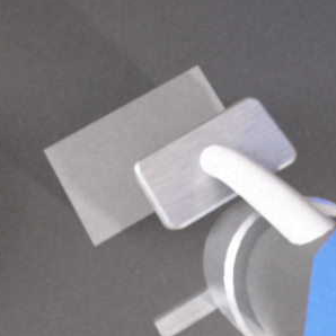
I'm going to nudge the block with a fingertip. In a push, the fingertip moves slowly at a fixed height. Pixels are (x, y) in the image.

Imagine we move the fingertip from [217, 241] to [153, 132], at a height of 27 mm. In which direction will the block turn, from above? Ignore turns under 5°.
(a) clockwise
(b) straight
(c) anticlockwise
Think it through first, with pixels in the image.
In the image, it goes mostly up.
The center of mass is at [140, 158].
The push's line passes right of the center of mass.
Pushing up, right of the center of mass, turns it counterclockwise.
Answer: c
